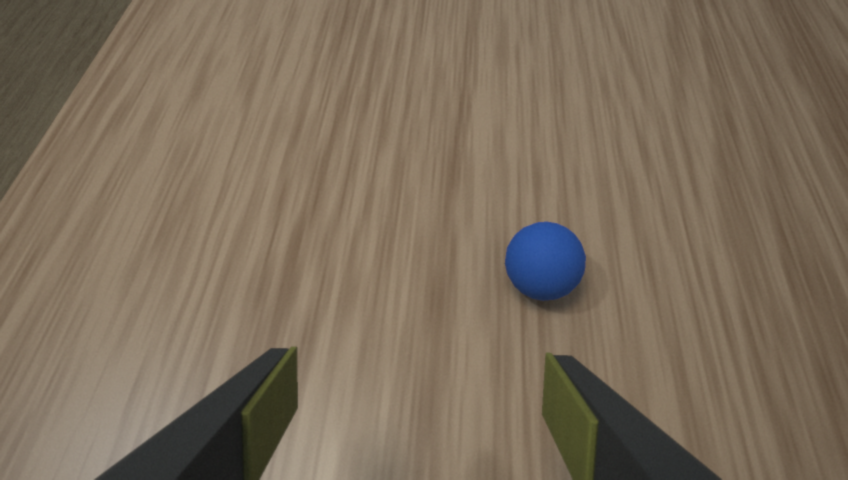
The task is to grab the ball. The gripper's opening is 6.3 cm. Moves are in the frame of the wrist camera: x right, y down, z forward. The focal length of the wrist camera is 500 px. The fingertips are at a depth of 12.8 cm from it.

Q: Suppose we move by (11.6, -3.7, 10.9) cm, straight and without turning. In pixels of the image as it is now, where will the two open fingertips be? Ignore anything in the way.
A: (599, 235) and (732, 239)

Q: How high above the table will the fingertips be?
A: 1.8 cm

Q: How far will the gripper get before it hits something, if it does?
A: About 12.4 cm

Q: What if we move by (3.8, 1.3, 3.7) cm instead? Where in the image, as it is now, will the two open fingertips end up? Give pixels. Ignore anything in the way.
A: (441, 384) and (631, 389)

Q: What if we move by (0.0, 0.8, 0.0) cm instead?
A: (298, 407) and (543, 413)
